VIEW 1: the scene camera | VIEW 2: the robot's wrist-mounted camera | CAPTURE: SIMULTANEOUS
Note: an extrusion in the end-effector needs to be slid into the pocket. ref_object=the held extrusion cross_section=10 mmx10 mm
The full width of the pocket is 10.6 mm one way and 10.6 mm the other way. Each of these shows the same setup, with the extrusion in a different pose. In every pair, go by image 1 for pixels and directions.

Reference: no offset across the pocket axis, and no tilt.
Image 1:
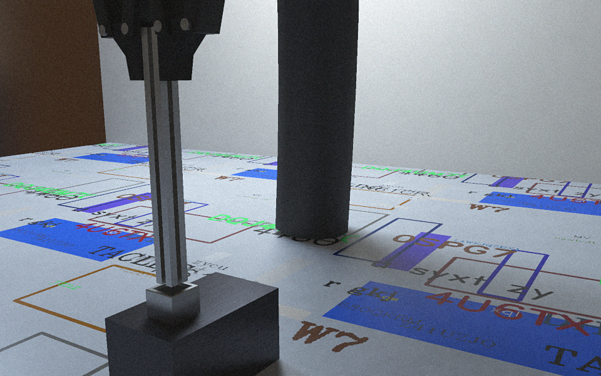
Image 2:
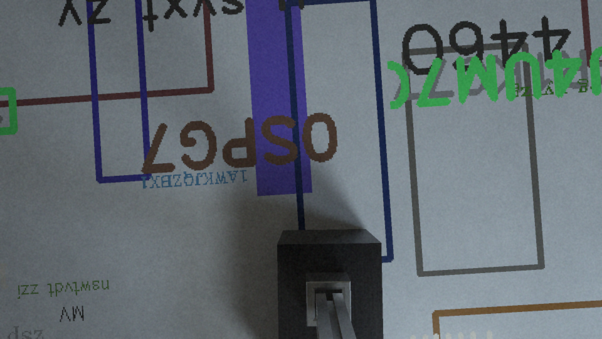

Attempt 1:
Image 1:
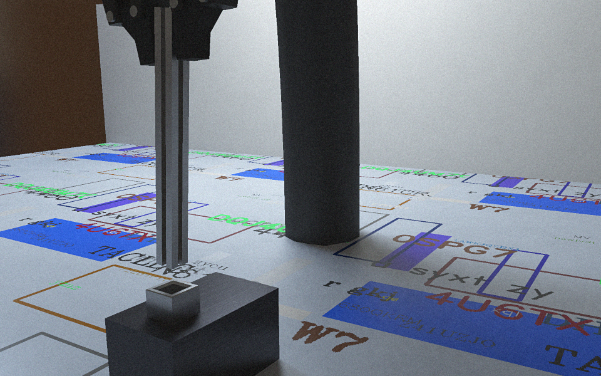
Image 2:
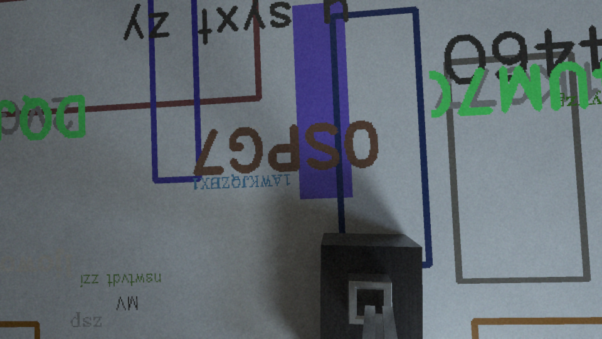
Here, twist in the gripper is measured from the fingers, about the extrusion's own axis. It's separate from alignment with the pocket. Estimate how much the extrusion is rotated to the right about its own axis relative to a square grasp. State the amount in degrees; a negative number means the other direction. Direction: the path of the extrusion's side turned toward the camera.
0
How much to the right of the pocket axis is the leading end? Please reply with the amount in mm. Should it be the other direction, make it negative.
+0.4
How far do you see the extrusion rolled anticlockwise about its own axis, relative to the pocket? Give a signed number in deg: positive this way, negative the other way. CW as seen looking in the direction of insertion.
+1
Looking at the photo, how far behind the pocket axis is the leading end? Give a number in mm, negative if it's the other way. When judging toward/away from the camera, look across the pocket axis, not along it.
+3.3
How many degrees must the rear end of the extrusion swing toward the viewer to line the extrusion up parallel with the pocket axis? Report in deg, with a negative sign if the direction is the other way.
-5
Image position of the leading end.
[172, 263]
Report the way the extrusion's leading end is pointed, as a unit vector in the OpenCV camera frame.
[-0.06, 0.96, 0.27]

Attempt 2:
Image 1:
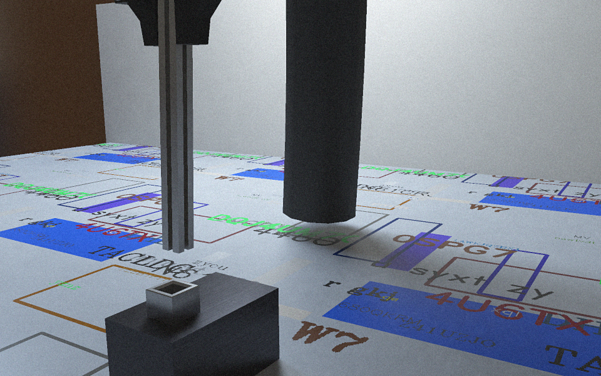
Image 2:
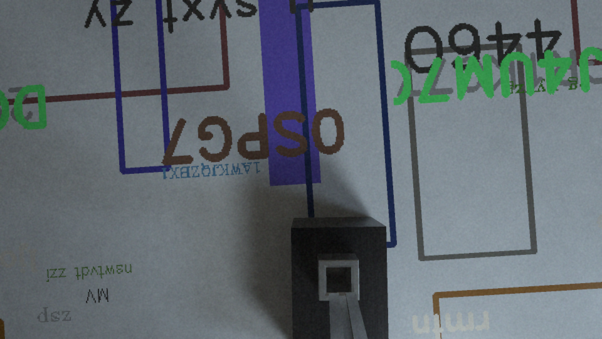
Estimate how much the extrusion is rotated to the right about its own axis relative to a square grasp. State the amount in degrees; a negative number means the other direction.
+3
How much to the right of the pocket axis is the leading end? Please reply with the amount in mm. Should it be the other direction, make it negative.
+3.5
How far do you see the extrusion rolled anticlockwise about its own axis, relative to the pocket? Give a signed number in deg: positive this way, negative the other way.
+3
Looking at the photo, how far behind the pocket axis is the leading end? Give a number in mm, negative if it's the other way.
+3.1
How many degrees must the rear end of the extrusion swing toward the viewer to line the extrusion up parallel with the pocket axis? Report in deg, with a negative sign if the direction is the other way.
-2
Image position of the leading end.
[178, 248]
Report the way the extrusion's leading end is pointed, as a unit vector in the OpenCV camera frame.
[-0.04, 0.97, 0.23]
